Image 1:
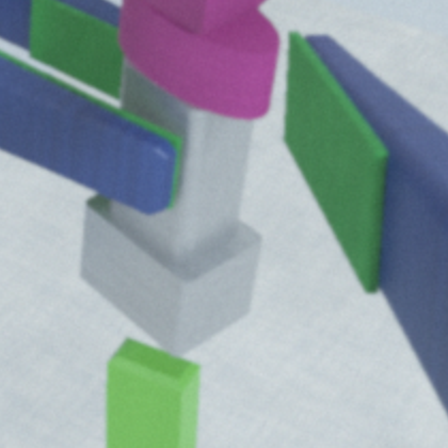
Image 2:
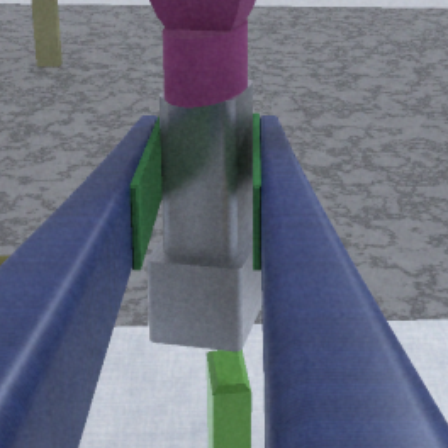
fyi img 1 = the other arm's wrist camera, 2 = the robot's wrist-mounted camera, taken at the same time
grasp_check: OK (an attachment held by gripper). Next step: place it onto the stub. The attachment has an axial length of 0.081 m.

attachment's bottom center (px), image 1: (163, 294)
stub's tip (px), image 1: (153, 358)
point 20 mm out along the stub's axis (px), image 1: (156, 269)
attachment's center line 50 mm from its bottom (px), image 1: (194, 52)
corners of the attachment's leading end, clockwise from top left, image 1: (75, 275), (152, 233), (253, 312), (176, 360)
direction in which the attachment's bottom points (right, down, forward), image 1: [-0.04, 0.83, 0.56]
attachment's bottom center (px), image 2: (210, 317)
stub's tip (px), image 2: (228, 366)
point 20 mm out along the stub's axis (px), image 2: (227, 280)
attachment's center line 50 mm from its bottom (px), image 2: (207, 71)
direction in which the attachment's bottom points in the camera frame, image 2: [0.00, 0.97, 0.26]
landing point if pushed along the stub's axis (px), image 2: (211, 368)
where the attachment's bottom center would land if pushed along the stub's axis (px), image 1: (161, 346)
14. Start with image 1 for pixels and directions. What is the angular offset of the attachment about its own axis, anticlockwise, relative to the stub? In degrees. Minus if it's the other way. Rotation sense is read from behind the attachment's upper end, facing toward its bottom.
-20.1
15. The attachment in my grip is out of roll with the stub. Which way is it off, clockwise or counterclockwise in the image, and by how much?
Clockwise, by 20.1°.
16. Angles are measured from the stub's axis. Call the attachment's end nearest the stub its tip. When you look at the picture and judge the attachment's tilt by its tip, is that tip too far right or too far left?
The tip is too far left.
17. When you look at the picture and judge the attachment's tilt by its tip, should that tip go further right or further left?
The tip should go further right.
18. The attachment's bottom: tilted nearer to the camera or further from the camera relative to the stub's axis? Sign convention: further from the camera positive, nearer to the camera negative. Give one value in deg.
2.2
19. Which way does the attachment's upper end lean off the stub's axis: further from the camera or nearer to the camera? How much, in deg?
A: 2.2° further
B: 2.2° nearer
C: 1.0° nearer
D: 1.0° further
B
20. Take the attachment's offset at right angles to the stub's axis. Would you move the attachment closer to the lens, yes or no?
Yes
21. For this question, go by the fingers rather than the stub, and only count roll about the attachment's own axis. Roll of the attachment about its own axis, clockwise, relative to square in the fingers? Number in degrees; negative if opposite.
12.1
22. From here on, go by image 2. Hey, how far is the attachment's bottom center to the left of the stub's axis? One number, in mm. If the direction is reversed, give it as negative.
3
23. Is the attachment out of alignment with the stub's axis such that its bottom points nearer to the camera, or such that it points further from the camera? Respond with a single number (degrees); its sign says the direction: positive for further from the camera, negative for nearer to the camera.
-4.3
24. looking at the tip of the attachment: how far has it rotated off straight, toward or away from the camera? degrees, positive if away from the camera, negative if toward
-4.3°
